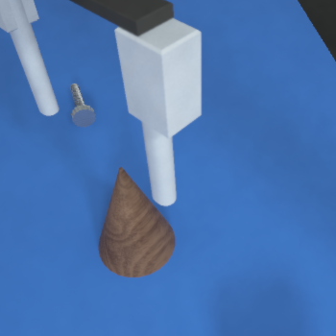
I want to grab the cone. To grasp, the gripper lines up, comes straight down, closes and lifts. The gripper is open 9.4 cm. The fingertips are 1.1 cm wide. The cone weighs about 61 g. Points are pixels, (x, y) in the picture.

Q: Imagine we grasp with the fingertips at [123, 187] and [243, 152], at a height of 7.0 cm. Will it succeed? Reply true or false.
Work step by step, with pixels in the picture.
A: Way in: a finger hits the cone at [118, 169].
Answer: false
